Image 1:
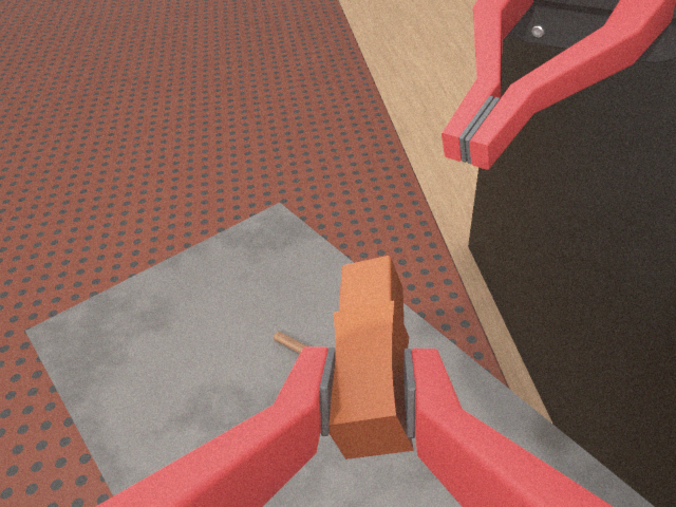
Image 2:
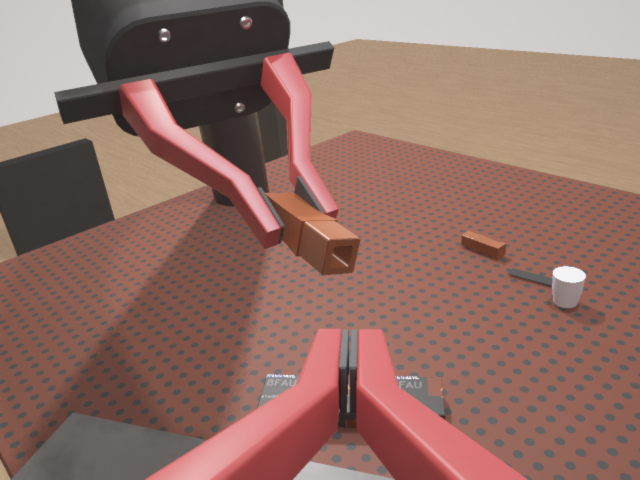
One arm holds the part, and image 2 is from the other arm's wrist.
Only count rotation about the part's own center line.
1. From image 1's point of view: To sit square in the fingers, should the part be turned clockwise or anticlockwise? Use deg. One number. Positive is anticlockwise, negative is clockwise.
-17
